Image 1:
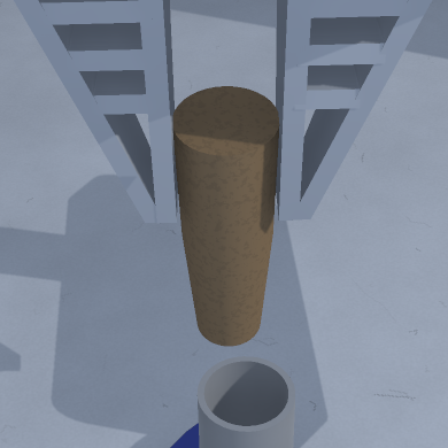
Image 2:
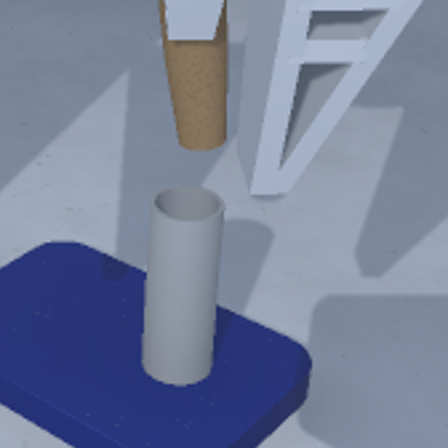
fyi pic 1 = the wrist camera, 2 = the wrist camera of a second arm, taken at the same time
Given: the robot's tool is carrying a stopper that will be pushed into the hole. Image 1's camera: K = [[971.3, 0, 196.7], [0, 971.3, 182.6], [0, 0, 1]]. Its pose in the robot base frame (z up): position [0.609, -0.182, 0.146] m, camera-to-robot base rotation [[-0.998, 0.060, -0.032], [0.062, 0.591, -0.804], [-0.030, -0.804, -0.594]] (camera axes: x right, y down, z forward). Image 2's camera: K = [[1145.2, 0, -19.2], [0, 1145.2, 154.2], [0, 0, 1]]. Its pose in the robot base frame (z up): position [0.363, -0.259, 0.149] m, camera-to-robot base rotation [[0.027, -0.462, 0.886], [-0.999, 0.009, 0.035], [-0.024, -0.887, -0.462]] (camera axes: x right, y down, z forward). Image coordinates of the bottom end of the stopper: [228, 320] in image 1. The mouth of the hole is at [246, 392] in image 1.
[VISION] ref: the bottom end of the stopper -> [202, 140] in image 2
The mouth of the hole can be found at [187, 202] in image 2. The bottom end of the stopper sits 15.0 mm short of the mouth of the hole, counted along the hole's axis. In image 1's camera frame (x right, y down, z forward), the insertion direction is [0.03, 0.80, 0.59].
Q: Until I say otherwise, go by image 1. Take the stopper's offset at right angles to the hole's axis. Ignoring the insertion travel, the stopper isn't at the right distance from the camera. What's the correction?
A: Bring it closer to the camera.
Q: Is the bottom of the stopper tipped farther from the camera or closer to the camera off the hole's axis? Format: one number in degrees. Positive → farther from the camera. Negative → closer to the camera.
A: +7
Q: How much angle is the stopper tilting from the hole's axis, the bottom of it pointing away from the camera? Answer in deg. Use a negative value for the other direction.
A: +7
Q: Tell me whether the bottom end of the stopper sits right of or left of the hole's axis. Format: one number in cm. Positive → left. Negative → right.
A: +0.29
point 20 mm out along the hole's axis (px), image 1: [246, 310]
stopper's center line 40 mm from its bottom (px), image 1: [226, 143]
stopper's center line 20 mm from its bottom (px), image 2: [196, 60]
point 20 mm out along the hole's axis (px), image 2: [192, 126]
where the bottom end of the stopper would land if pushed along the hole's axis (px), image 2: [198, 197]
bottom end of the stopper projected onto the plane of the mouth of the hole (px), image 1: [229, 381]
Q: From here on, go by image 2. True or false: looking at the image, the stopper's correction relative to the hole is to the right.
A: False
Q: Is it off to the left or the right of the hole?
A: right
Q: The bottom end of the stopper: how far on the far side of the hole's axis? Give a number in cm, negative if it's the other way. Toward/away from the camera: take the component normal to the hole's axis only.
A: +0.31
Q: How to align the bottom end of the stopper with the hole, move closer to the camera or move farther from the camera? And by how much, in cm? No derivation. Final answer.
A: closer, 0.31 cm
